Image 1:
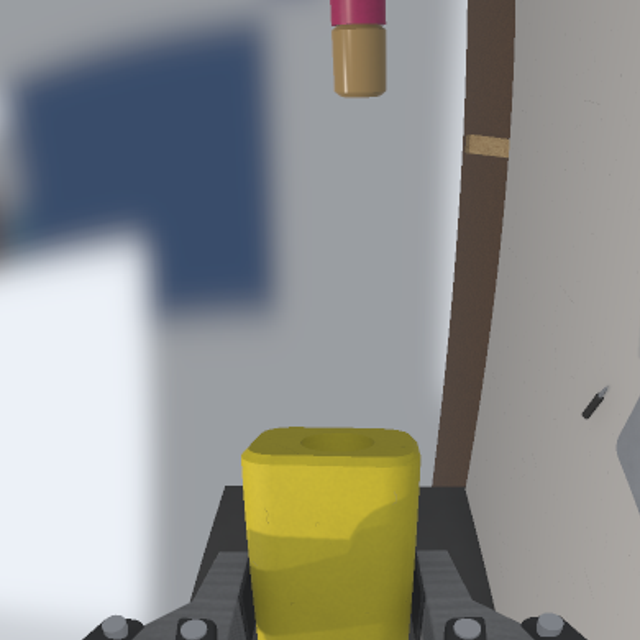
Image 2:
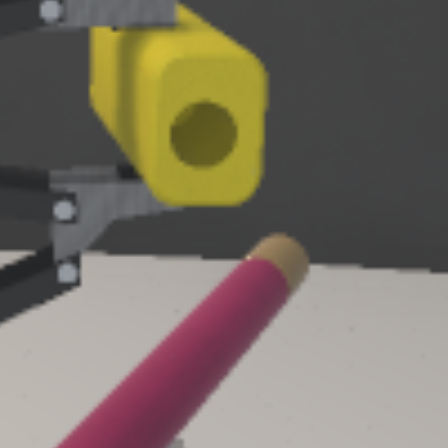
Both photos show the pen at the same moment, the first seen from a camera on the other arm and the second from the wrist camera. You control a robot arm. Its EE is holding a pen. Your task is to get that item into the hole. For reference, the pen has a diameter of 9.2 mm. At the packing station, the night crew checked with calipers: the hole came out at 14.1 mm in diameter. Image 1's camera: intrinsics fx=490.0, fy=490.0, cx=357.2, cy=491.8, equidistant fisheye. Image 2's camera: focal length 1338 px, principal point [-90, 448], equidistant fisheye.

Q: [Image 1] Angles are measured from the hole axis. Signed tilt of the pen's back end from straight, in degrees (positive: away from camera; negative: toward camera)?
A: -31.3°
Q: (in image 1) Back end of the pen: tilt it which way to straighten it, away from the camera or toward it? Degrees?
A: Away from the camera, 31.3°
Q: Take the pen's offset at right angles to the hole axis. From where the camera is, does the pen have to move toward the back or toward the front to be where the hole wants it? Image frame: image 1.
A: back
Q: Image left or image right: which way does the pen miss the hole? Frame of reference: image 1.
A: Image right
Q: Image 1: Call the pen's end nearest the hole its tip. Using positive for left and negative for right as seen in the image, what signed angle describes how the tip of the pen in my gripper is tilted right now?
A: -2.6°
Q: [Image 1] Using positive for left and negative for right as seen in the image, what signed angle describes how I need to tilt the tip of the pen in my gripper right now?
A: 2.6°
